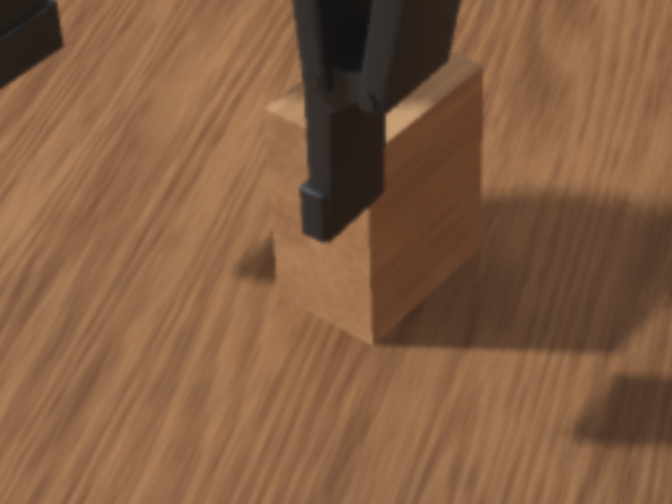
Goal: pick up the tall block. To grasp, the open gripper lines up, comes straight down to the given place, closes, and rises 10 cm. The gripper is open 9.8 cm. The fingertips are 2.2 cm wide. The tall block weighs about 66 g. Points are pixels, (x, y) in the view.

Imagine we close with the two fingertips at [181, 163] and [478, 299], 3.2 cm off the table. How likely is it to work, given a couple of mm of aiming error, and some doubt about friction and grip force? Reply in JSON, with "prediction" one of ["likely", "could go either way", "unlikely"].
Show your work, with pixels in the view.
Way in: clear.
The fingers overlap it by 3.4 cm from their tips.
Width at the pads: 3.4 cm
Once gripped, the pads press on it head-on.
Weight: about 66 g
Center of mass: [378, 182], 2.1 cm horizontally from the middle of where it's gripped
The pads can hold that.
Answer: {"prediction": "likely"}
